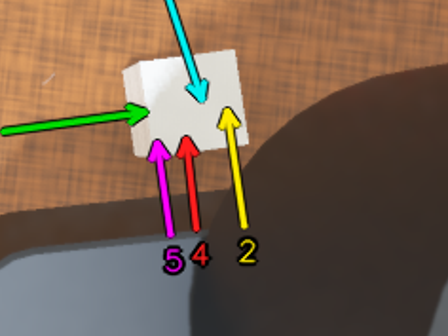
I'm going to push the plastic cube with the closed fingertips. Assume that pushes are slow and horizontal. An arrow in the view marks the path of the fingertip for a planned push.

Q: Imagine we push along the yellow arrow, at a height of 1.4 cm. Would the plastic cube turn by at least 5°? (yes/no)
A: yes
